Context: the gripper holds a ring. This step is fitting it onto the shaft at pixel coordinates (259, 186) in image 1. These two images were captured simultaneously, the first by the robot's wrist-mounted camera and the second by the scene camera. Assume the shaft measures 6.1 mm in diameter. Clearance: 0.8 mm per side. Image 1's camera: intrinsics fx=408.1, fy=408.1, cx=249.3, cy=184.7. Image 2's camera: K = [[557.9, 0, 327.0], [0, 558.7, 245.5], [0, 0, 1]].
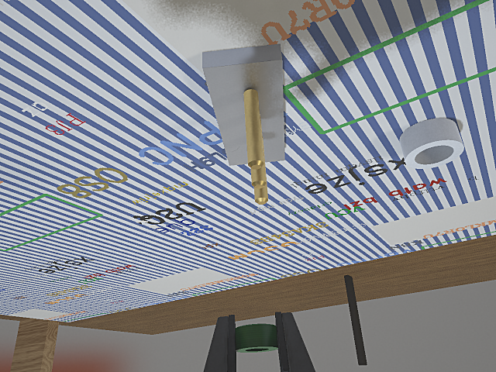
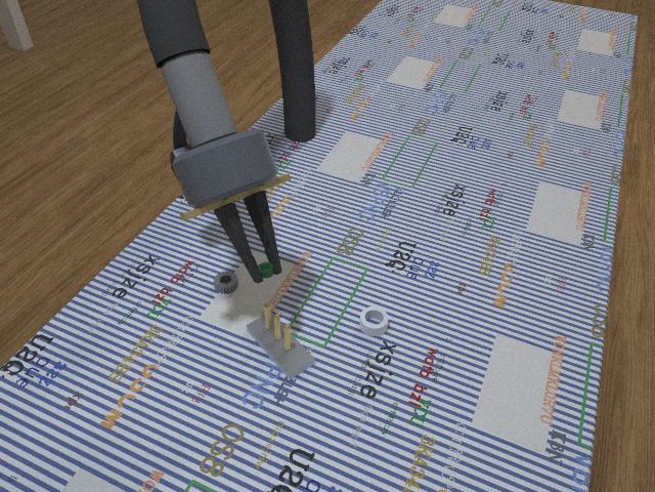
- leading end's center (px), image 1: [255, 327]
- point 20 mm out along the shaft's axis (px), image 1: [262, 232]
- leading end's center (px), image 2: [266, 273]
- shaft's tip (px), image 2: [276, 314]
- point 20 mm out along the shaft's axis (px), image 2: [275, 301]
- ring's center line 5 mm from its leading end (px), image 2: [265, 269]
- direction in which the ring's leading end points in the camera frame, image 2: [0.00, 0.74, 0.67]
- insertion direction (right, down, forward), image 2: [-0.02, 0.72, 0.69]
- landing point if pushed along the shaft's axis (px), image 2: [269, 312]
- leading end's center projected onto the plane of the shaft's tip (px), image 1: [246, 180]
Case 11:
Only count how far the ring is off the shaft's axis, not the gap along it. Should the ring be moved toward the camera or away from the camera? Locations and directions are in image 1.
away from the camera
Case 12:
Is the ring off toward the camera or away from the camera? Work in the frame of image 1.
toward the camera
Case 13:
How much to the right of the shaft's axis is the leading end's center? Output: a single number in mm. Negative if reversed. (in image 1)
-4.8
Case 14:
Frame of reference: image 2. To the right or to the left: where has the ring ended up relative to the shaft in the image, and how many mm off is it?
To the left, 7.2 mm
